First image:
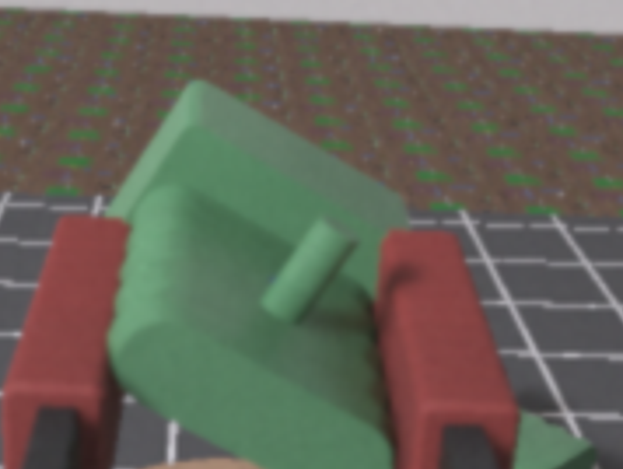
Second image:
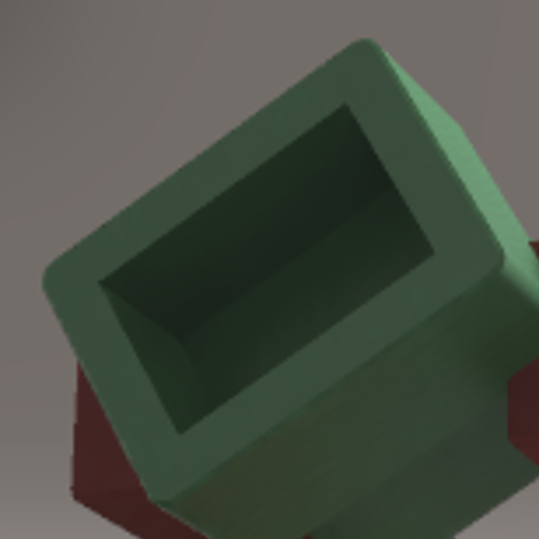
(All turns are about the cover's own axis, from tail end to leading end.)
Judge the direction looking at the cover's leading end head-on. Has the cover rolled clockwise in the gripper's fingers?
no
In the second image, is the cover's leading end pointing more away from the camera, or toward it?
toward
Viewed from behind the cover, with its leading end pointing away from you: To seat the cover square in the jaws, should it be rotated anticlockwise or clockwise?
anticlockwise
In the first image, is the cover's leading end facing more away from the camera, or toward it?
away
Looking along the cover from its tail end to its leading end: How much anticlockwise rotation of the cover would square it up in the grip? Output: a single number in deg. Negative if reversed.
29
